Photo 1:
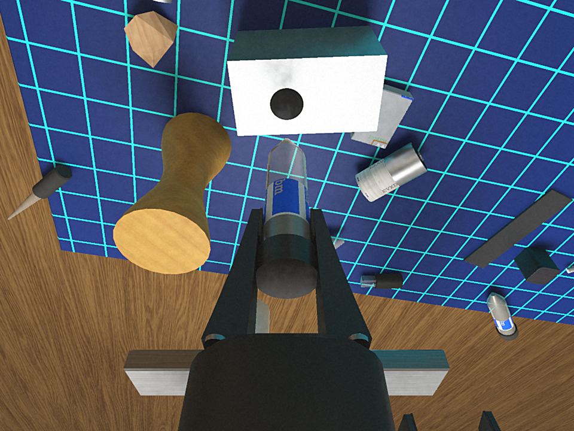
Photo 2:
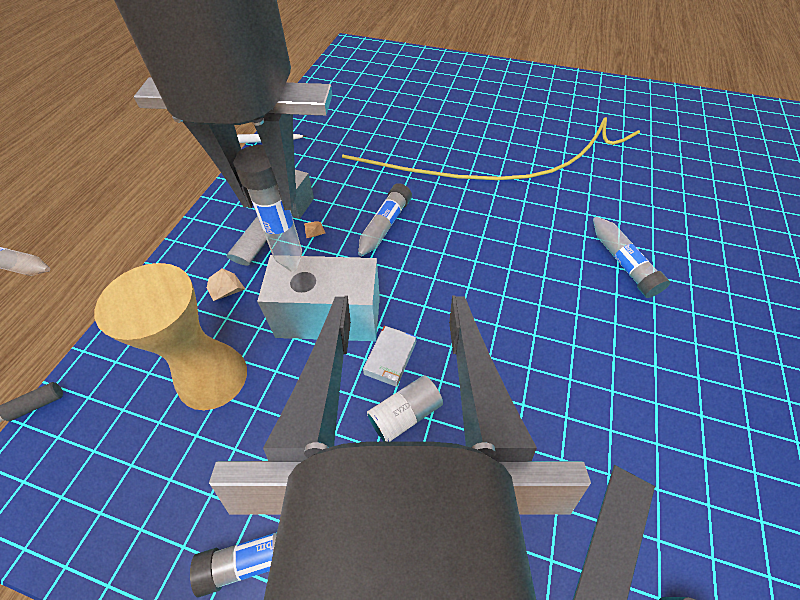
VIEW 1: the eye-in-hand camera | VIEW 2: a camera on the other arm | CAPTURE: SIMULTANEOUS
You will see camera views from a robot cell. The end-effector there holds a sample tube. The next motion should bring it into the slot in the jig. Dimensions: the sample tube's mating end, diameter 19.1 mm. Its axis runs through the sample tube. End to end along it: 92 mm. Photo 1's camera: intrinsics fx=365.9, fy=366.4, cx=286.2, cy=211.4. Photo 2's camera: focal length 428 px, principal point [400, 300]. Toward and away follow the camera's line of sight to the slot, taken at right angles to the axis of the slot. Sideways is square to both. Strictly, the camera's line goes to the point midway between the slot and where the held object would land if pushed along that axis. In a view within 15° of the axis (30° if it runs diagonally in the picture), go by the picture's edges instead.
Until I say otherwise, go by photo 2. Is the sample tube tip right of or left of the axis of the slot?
left

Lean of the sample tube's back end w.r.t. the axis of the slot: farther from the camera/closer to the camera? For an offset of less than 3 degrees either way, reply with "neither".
neither

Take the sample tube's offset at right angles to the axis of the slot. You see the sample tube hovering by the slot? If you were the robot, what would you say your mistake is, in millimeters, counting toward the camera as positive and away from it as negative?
+8 mm

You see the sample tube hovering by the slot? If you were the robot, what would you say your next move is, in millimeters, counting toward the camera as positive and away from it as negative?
-8 mm

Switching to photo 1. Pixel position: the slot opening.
[286, 104]

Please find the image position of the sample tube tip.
[286, 142]

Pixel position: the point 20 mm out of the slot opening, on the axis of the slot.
[286, 121]

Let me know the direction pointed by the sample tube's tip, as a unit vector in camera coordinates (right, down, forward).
[0.00, -0.67, 0.75]

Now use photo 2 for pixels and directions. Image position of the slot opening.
[303, 282]

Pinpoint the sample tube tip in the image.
[293, 269]

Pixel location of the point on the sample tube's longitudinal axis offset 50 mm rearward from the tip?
[275, 217]

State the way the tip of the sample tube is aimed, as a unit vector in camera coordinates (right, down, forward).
[0.01, 0.57, 0.82]

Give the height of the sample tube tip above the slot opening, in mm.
26 mm

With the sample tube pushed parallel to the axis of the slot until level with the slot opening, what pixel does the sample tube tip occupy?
[300, 291]

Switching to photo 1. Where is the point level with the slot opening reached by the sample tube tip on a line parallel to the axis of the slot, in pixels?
[286, 118]
